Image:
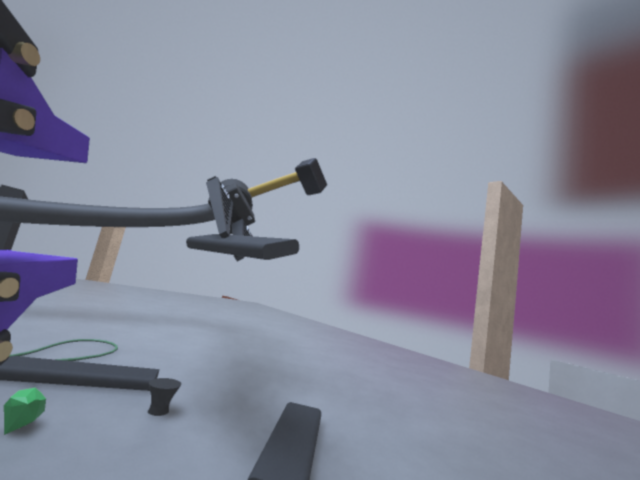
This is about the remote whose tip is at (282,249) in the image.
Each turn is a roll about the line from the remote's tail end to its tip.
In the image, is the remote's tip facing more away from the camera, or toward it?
Toward
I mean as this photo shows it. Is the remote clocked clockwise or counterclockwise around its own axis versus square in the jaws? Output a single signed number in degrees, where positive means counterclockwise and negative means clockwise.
-29
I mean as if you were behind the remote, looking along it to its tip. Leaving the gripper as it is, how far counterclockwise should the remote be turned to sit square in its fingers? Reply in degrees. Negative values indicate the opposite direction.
-29
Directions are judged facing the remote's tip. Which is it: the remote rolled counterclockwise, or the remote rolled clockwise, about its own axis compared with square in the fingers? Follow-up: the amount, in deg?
Clockwise, 29°
